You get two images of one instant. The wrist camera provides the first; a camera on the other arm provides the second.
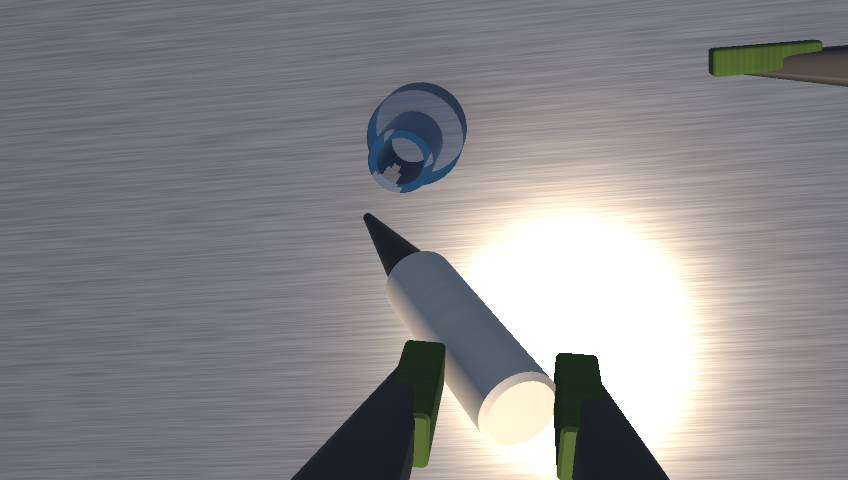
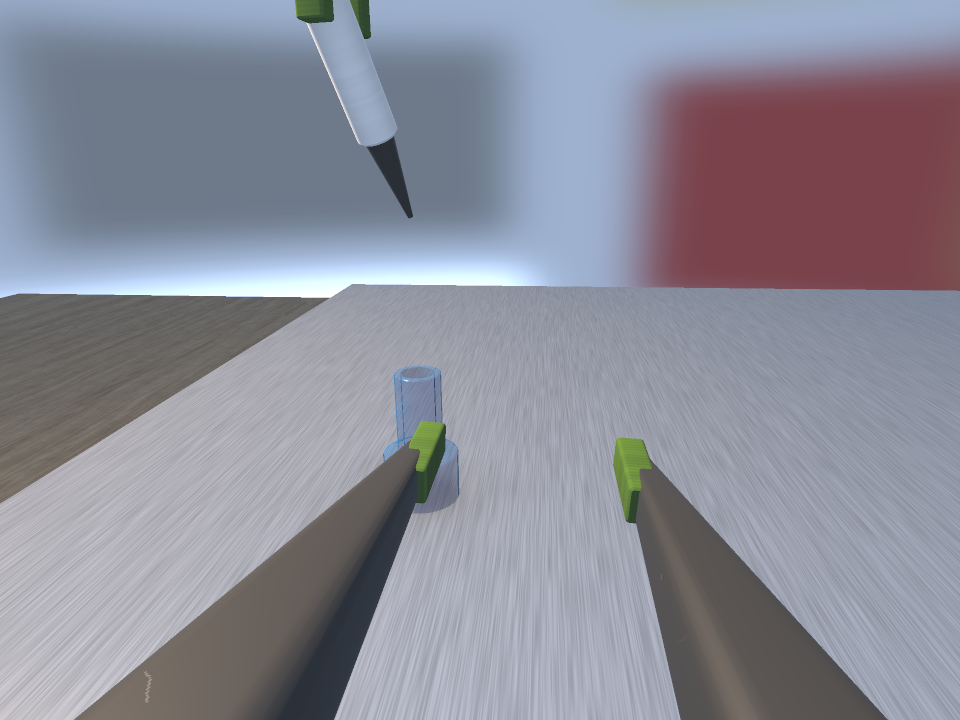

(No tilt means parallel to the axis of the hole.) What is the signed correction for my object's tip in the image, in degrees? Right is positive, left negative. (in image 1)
28°
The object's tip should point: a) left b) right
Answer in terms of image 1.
b
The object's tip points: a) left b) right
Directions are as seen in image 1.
a
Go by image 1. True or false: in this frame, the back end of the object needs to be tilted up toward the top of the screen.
True
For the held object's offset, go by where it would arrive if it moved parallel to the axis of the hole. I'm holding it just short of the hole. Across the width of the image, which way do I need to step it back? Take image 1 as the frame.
To the left.
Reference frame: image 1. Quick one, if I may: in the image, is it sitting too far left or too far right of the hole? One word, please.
right
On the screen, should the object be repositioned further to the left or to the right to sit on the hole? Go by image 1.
It should be repositioned further to the left.
